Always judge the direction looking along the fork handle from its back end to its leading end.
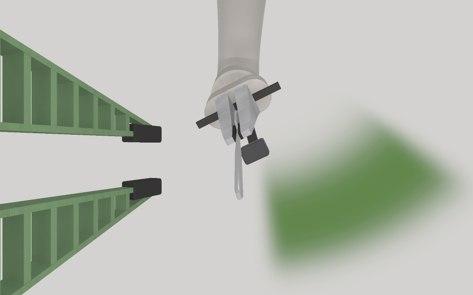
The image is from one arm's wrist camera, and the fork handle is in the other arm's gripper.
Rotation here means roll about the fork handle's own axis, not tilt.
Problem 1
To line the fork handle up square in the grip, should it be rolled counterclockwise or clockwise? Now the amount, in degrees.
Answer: Clockwise, 12°
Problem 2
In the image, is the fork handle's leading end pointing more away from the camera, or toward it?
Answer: Toward
